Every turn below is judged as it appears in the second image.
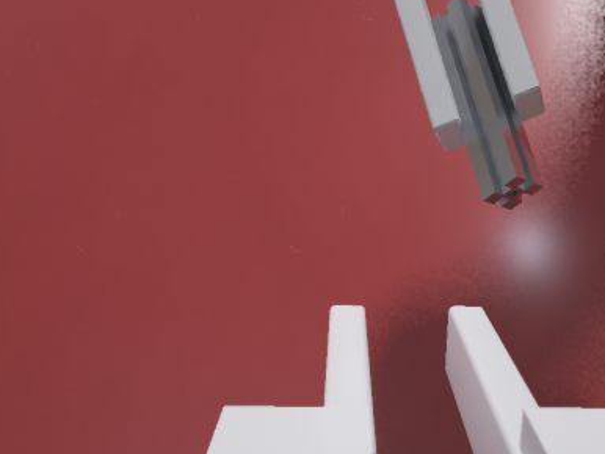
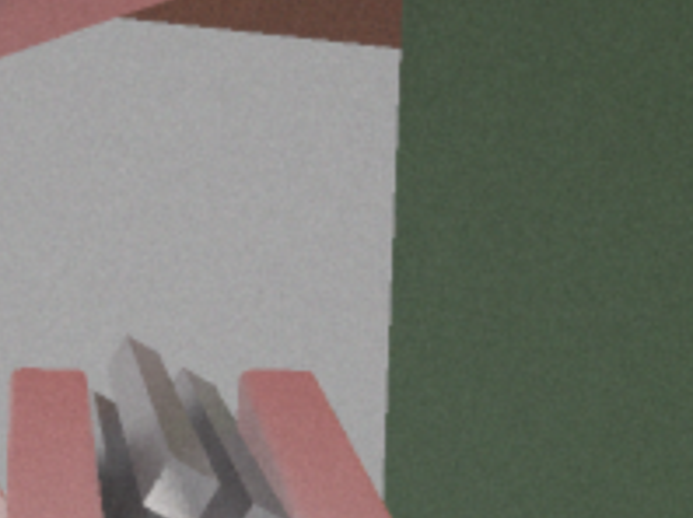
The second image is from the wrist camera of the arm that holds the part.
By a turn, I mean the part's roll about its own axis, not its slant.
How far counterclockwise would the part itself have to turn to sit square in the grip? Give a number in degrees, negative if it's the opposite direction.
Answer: 29.4
